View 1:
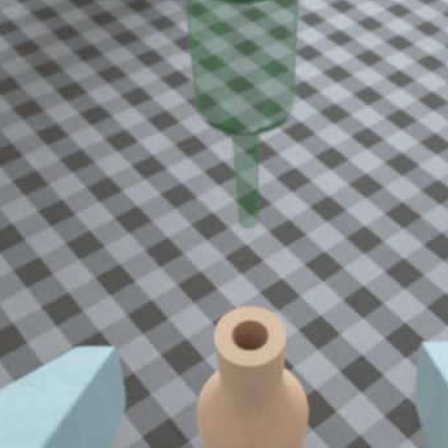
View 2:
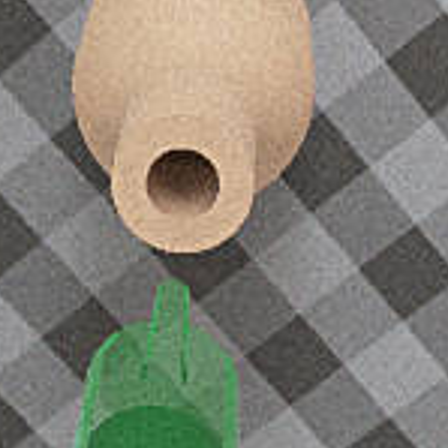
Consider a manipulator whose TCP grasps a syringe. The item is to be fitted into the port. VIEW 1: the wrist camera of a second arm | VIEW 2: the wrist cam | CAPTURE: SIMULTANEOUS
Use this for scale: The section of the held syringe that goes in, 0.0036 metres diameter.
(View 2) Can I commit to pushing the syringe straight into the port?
Yes. It's lined up and straight, so slide it straight in.
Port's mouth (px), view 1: (250, 335)
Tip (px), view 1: (248, 222)
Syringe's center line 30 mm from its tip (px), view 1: (242, 17)
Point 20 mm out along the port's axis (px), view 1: (247, 267)
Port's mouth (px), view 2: (182, 184)
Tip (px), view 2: (173, 295)
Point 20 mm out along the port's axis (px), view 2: (174, 256)
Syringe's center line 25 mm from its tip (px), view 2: (159, 419)
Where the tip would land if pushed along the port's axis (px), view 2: (185, 182)
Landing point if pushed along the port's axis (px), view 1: (251, 334)
